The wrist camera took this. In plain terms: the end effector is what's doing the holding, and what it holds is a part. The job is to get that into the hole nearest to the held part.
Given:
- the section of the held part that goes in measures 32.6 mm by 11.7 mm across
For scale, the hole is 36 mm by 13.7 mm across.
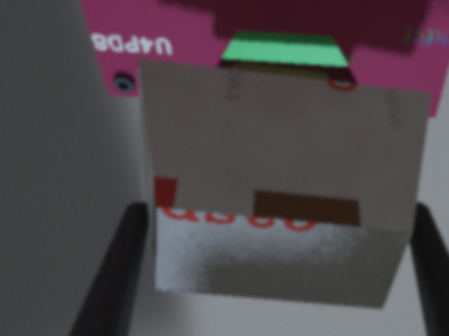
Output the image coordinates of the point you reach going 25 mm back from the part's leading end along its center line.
(278, 156)

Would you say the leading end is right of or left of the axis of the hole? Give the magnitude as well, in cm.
0.03 cm left

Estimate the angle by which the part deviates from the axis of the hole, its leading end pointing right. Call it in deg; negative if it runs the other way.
-4.7

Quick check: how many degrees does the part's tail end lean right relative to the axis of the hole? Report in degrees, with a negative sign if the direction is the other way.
4.7

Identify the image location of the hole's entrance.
(284, 59)

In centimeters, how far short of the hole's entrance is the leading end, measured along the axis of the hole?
1.07 cm

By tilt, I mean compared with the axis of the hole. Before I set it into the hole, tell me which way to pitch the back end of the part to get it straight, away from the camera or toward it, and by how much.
Away from the camera by 12.3°

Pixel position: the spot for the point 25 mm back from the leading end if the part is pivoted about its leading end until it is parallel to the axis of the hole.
(265, 173)

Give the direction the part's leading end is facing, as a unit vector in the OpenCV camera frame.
[0.00, -0.69, 0.72]

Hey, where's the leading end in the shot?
(278, 88)

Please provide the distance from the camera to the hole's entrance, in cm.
16.4 cm

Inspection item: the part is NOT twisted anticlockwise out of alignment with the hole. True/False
True

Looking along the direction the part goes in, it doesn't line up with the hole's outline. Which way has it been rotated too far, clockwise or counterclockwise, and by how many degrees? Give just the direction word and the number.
clockwise 7.6

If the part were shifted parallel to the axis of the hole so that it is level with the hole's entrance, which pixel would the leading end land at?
(283, 57)
